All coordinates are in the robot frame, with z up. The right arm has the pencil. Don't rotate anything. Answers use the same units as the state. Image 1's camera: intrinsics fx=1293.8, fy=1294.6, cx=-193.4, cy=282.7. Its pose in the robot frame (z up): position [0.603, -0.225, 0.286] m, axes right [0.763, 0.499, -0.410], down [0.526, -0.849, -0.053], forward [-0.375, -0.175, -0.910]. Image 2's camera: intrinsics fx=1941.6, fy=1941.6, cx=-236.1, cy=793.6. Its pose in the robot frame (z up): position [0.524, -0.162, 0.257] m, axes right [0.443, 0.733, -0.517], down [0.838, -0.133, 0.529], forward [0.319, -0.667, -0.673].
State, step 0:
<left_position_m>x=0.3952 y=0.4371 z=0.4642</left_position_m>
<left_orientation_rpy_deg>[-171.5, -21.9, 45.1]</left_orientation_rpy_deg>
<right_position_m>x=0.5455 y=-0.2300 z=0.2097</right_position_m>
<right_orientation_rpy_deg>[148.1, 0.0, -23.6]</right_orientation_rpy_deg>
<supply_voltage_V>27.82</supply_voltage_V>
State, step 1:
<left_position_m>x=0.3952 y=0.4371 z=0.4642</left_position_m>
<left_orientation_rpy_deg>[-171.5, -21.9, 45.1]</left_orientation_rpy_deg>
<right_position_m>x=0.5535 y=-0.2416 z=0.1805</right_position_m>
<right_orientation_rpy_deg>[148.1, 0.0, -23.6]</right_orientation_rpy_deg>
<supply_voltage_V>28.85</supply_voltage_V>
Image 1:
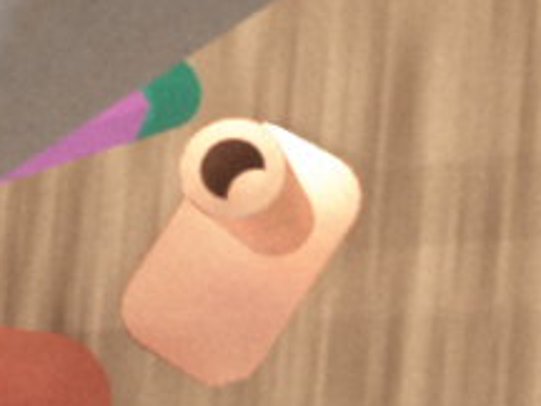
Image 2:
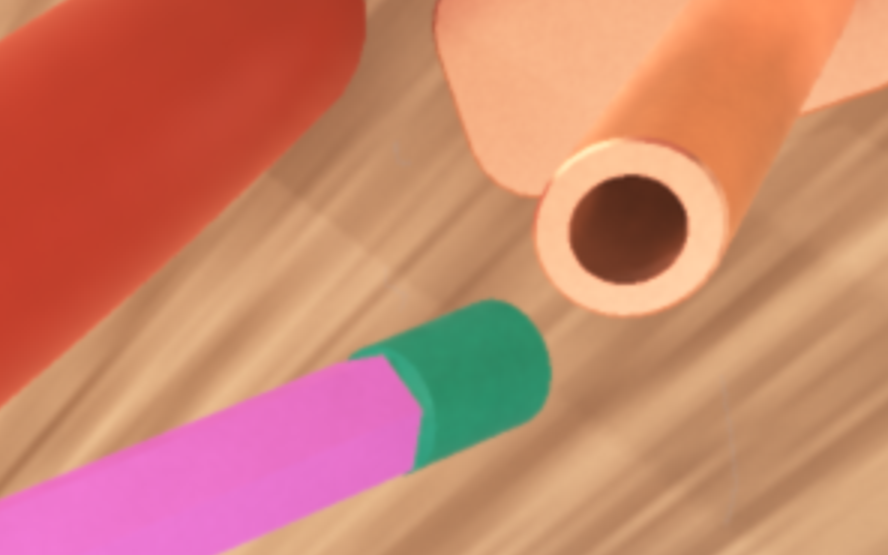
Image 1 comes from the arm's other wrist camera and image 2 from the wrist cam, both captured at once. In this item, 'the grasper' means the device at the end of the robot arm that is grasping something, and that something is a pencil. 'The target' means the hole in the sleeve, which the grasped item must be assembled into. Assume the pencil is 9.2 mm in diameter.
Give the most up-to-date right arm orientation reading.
[148.1, 0.0, -23.6]
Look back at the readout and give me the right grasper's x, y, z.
x=0.5535 y=-0.2416 z=0.1805
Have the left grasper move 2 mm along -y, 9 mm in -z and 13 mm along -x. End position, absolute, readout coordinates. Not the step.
x=0.3822 y=0.4351 z=0.4552
